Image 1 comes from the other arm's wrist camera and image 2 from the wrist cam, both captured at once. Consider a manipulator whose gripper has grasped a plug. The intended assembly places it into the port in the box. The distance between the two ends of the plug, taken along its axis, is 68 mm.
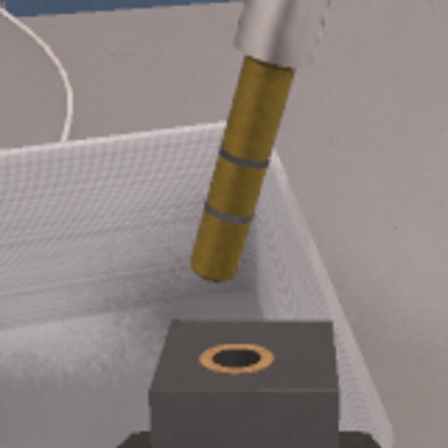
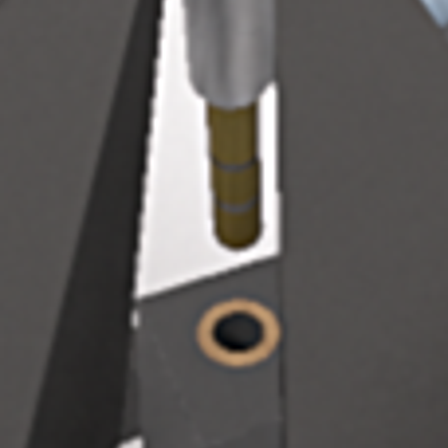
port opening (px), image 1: [236, 358]
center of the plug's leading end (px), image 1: [211, 274]
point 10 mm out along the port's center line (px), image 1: [235, 285]
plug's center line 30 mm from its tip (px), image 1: [272, 53]
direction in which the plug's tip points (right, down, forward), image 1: [-0.27, 0.89, 0.38]
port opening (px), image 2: [238, 332]
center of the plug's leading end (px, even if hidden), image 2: [238, 232]
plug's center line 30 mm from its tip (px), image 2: [230, 69]
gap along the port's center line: 11 mm
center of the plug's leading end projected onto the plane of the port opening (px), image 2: [239, 309]
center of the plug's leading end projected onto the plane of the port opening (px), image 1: [213, 353]

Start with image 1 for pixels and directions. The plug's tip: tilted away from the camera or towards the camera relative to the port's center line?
away

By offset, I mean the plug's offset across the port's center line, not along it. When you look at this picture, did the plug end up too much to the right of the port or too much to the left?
left

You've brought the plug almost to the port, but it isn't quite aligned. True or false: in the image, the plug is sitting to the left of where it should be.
True

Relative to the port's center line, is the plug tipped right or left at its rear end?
right

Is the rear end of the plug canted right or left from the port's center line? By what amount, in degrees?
right, 15°

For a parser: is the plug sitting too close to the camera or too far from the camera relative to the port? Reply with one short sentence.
It is too far from the camera.

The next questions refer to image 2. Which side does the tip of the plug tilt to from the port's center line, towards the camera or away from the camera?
away

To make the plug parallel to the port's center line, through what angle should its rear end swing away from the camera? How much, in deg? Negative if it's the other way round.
17

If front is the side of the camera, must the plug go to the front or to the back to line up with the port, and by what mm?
To the front, 4 mm.

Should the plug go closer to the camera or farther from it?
Closer
